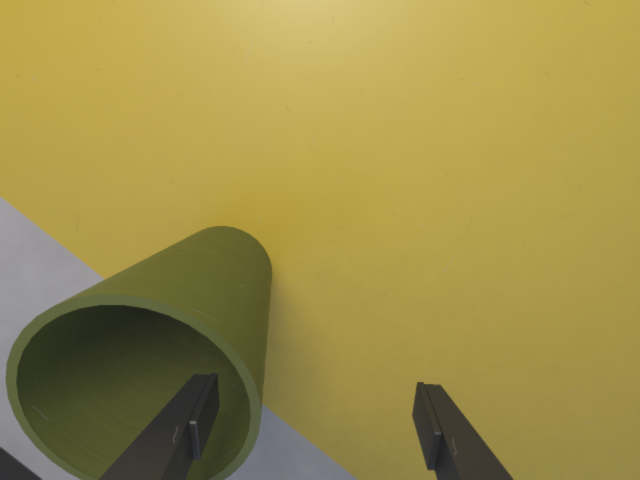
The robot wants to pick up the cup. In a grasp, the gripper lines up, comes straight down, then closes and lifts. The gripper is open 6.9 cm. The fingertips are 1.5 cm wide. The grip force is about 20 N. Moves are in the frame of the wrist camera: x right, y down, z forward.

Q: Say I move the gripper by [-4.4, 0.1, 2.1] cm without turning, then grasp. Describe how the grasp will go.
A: It's held firmly, and lifts cleanly.

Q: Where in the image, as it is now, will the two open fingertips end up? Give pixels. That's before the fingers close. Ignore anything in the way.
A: [127, 371] and [294, 378]

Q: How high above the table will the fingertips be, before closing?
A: 8.9 cm
